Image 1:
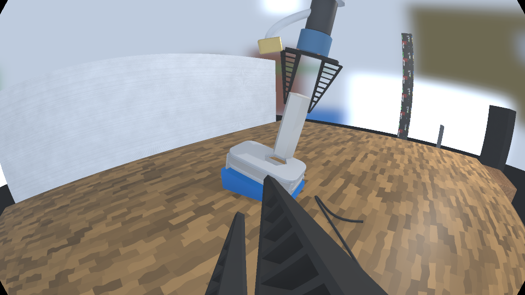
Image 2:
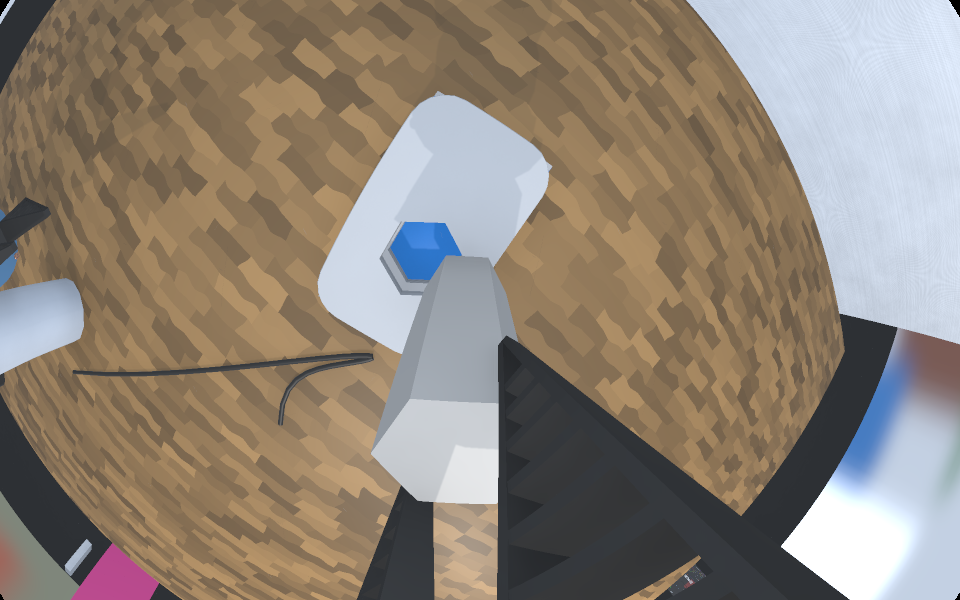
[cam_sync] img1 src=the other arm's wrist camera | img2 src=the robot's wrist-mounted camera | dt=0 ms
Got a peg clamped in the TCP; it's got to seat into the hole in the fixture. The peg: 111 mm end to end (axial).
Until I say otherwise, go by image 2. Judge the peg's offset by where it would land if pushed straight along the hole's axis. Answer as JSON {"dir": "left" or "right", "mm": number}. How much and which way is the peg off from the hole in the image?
{"dir": "right", "mm": 24.5}

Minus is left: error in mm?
24.5 mm

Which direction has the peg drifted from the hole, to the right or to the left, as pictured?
It has drifted to the right.

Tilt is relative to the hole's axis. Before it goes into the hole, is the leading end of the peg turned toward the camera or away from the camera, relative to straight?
toward

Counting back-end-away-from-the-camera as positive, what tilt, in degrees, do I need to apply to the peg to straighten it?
-2.6 degrees

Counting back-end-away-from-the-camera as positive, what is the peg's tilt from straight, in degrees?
2.6 degrees

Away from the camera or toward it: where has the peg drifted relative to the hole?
Away from it

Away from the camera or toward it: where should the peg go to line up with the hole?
Toward it
